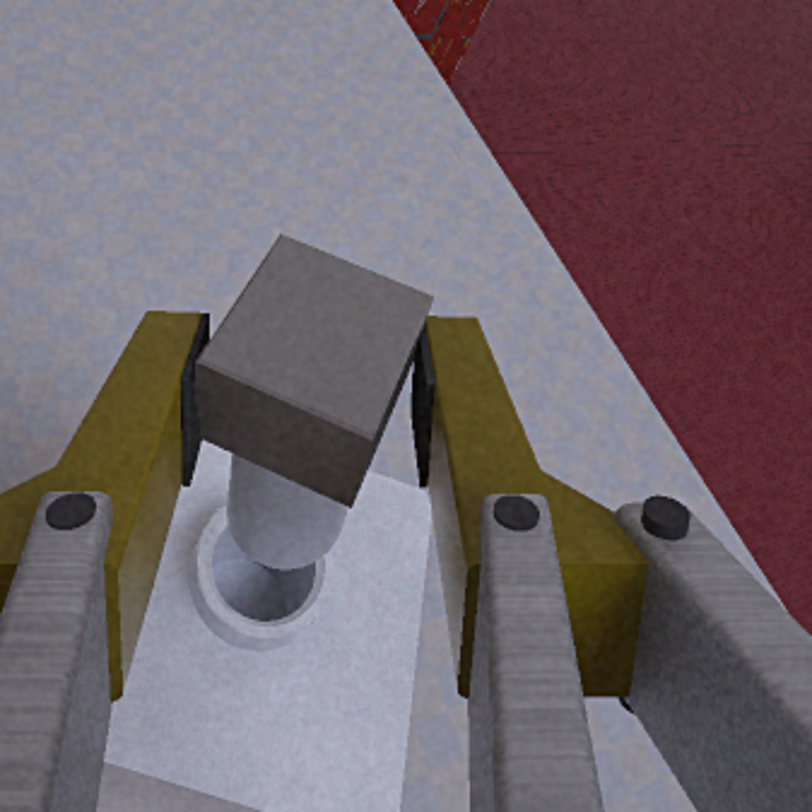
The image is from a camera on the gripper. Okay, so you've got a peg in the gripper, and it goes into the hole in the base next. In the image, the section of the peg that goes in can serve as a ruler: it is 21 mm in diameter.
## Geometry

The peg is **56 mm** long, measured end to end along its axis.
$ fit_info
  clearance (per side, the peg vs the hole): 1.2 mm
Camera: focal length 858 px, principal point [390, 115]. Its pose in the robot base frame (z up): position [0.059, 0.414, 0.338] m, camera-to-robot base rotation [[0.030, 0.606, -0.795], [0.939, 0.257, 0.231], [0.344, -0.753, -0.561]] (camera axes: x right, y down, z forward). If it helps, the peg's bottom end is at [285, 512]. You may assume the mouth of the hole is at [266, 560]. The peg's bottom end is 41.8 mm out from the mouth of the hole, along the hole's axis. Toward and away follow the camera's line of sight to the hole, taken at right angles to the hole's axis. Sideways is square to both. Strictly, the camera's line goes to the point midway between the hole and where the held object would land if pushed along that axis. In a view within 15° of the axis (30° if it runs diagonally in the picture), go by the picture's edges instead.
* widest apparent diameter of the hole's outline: 111 px
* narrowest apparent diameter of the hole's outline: 103 px
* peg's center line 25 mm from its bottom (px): [299, 441]
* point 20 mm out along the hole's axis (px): [292, 515]
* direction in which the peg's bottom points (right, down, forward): [-0.17, 0.75, 0.64]
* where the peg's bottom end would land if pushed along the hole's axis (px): [229, 612]
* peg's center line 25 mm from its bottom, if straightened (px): [328, 436]
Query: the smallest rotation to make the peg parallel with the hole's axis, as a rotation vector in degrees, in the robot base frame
[-11, -3, 0]
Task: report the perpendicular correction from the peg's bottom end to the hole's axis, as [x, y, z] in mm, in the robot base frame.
[-11.4, 6.8, 0.0]
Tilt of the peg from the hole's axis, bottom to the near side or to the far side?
far side
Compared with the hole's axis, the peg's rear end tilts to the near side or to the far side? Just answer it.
near side
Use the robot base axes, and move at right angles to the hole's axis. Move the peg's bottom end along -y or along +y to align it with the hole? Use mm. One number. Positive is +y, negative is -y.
6.8
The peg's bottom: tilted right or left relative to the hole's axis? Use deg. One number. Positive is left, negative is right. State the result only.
-8
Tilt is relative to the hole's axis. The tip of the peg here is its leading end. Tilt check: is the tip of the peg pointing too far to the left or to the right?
right
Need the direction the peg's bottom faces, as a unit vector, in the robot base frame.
[-0.06, 0.18, -0.98]
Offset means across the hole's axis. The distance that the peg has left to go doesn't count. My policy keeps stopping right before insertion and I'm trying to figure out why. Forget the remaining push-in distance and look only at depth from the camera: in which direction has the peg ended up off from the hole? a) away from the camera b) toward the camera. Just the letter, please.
b
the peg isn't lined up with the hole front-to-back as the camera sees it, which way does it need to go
back, away from the camera
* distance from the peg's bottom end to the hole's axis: 13.3 mm
